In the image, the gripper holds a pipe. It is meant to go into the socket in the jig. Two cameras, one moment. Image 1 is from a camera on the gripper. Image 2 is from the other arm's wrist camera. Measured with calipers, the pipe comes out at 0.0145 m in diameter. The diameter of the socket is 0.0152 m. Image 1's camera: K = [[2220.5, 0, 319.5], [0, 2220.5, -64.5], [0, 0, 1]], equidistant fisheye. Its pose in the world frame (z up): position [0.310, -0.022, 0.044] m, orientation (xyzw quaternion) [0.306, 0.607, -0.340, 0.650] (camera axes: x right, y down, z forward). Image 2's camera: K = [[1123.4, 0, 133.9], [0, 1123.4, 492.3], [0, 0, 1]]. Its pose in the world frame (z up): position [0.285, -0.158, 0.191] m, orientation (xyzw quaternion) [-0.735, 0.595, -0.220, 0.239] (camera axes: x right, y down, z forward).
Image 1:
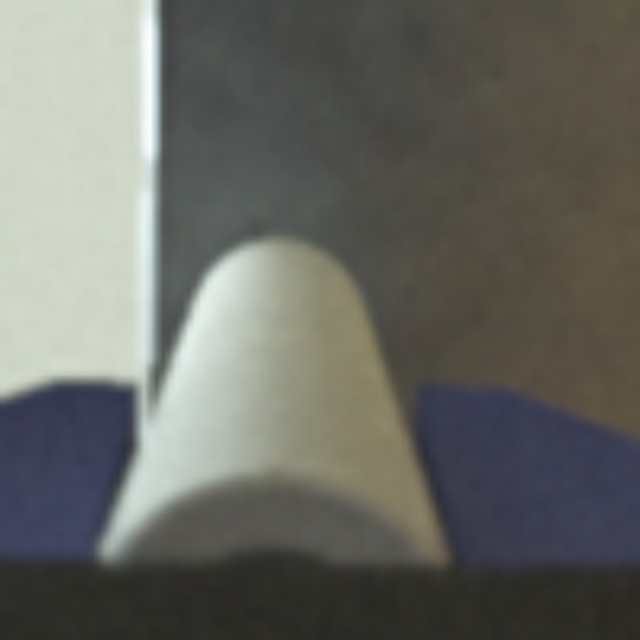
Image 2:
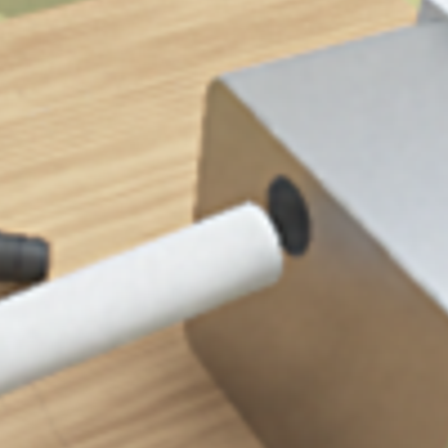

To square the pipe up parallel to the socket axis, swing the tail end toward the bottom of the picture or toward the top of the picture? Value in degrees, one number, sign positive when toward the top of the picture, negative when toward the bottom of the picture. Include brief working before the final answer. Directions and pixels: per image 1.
Tip at (279, 324)
50 mm back along its center line: (277, 414)
If it were straight, that would be at (206, 420)
The difference has a component of 7.0 px toward the top of the picture
At about 15.52 px/mm, that's 7.0 / 15.52 = 0.5 mm
Its tail end leans asin(0.5 / 50) = 1° that way, so its tip points toward the bottom of the picture
Answer: -1

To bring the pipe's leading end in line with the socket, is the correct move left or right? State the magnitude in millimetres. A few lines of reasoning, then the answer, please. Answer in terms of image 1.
Tip at (279, 324), socket at (287, 361)
Gap along the axis ≈ 8.7 mm
Pushed straight in, it lands at (288, 312)
Its miss has a component of 1.0 px right
Scale that way ≈ 11.15 px/mm
Offset = 1.0 / 11.15 = 0.1 mm
Answer: Left, 0.1 mm

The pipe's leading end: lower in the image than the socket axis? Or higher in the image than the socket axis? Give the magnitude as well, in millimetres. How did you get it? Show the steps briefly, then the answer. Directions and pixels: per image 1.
Tip at (279, 324), socket at (287, 361)
Gap along the axis ≈ 8.7 mm
Pushed straight in, it lands at (288, 312)
Its miss has a component of 48.7 px toward the top of the picture
Scale that way ≈ 11.04 px/mm
Offset = 48.7 / 11.04 = 4.4 mm
Answer: Higher, 4.4 mm
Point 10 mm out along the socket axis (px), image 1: (277, 377)
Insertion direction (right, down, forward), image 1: [0.07, 0.05, 1.00]
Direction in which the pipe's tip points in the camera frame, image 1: [-0.02, 0.06, 1.00]
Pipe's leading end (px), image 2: (259, 244)
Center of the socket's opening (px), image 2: (288, 216)
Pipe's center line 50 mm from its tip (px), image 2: (4, 348)
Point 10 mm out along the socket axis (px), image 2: (241, 231)
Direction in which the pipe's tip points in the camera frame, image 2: [0.88, -0.40, 0.24]
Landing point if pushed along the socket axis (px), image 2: (300, 231)

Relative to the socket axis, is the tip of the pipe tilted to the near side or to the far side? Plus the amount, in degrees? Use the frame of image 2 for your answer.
Near side, 3°
